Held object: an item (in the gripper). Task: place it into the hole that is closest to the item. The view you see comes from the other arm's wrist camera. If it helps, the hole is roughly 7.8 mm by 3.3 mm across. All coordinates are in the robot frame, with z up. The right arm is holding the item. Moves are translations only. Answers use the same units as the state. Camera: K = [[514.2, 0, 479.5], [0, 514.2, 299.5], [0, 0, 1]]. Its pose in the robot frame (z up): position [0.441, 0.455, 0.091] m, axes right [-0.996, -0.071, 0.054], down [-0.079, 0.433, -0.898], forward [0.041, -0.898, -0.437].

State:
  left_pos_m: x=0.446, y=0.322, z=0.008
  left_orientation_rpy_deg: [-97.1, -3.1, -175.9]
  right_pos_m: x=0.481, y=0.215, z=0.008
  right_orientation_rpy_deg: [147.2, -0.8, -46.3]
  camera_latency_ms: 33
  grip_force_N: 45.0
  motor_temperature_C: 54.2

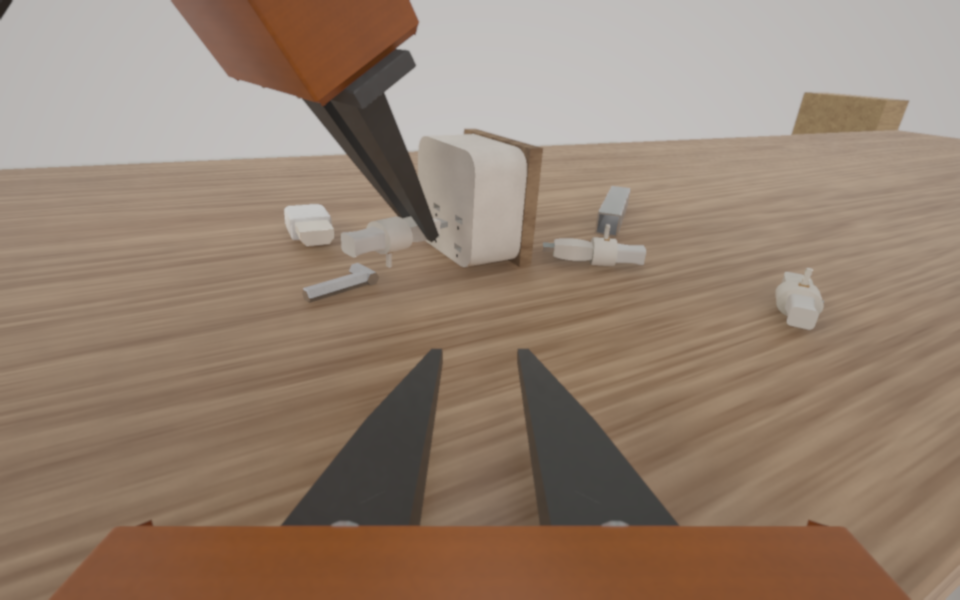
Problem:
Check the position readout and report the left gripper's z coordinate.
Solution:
0.008 m

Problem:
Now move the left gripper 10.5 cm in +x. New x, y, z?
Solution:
x=0.551, y=0.322, z=0.008

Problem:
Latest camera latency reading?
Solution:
33 ms
